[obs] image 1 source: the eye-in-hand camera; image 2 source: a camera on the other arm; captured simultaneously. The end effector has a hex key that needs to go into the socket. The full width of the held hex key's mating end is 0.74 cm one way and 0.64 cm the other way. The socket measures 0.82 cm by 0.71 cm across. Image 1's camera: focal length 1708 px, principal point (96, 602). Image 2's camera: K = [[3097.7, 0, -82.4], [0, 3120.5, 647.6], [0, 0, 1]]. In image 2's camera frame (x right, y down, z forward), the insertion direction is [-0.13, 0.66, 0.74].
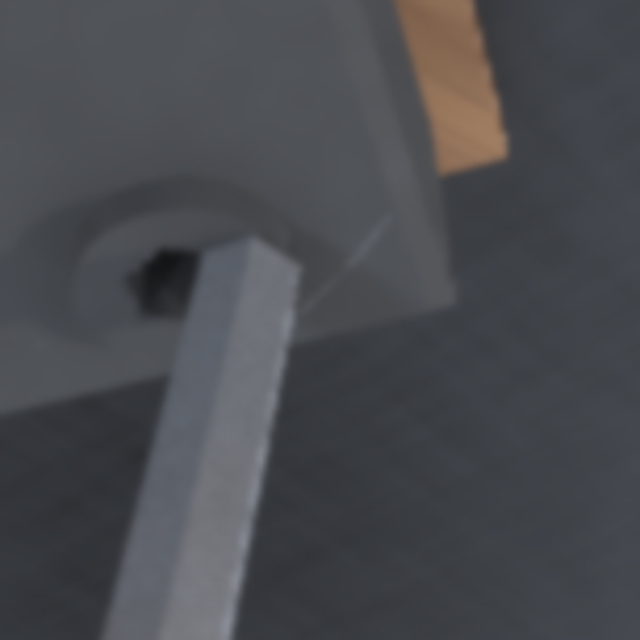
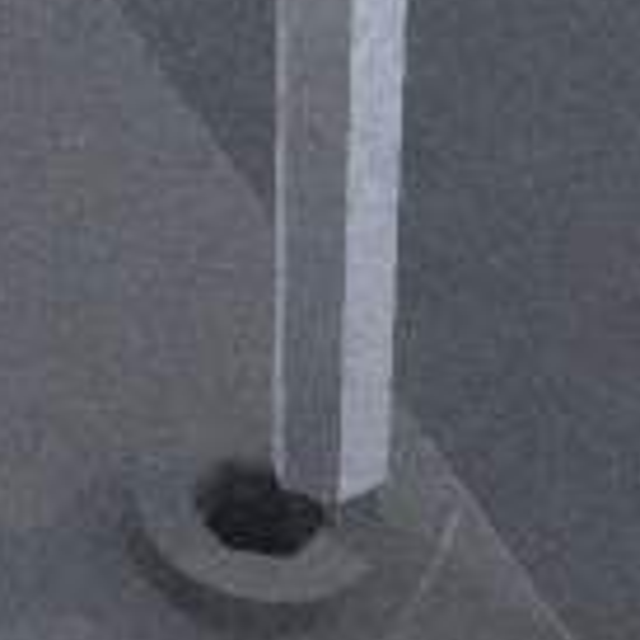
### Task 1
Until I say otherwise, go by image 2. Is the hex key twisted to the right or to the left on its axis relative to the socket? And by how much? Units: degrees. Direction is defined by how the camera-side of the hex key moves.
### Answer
left, 22°

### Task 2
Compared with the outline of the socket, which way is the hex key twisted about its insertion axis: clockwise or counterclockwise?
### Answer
It's twisted clockwise.

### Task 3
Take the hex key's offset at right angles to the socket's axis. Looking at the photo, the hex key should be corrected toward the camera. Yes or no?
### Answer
Yes

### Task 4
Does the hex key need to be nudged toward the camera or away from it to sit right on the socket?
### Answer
Toward it

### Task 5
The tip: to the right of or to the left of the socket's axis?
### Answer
right

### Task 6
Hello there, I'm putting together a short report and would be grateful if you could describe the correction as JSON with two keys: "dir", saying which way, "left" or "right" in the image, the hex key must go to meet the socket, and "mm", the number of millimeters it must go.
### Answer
{"dir": "left", "mm": 3.5}

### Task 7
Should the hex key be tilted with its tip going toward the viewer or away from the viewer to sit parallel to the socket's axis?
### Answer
away

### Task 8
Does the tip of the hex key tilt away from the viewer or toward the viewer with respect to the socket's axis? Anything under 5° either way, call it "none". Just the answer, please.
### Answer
toward

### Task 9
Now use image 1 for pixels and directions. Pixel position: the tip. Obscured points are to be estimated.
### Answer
(249, 277)

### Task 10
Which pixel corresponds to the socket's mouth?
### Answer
(182, 290)

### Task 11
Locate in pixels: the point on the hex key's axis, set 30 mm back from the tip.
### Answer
(177, 591)

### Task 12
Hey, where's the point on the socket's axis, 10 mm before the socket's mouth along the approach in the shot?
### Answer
(184, 401)

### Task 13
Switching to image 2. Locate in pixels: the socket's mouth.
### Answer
(259, 506)

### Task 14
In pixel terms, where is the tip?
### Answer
(329, 472)

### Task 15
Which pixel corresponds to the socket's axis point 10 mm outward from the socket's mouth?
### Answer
(295, 387)

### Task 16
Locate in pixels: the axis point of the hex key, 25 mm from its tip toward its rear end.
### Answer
(338, 109)

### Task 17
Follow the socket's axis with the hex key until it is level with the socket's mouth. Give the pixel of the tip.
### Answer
(326, 483)

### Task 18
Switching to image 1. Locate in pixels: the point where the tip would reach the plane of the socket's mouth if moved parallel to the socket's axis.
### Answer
(249, 267)

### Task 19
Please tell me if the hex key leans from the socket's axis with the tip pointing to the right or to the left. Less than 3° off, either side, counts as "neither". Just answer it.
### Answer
right

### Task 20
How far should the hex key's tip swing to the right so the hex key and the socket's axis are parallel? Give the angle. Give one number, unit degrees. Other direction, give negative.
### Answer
-10
